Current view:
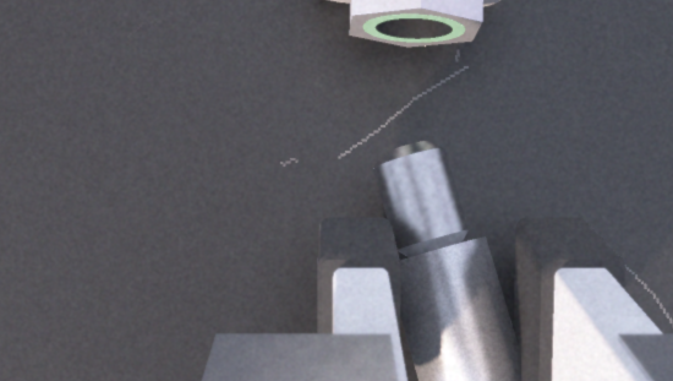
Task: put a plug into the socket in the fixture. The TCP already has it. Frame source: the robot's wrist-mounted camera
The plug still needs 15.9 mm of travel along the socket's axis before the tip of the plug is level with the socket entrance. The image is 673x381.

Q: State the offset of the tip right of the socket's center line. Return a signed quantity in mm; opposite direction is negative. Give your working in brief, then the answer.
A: Tip at [405, 148], socket at [414, 28]
Gap along the axis ≈ 15.9 mm
Pushed straight in, it lands at [409, 31]
Its miss has a component of 4.3 px left
Scale that way ≈ 7.47 px/mm
Offset = 4.3 / 7.47 = 0.6 mm
Answer: -0.6

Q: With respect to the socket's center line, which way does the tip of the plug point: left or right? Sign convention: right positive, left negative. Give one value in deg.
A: -18

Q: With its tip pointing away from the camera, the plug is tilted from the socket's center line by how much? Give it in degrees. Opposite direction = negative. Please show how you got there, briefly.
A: If it were straight, the plug would be seen about 80° from end-on
It's seen about 84° from end-on
Its rear end leans 84 - 80 = 4° farther from the camera, so its tip points closer to the camera
Answer: -4

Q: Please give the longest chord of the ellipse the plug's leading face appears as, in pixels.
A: 52

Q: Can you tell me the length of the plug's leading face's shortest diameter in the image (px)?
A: 6

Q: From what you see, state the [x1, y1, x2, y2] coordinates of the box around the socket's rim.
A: [375, 17, 452, 38]

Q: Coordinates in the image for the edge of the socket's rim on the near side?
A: [414, 17]

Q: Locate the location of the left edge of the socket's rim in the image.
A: [375, 27]

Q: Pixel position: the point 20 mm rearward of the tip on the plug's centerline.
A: [448, 295]

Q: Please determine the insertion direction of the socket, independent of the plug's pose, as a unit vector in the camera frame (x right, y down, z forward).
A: [0.05, -0.98, 0.19]

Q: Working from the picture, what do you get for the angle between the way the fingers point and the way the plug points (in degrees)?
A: 74
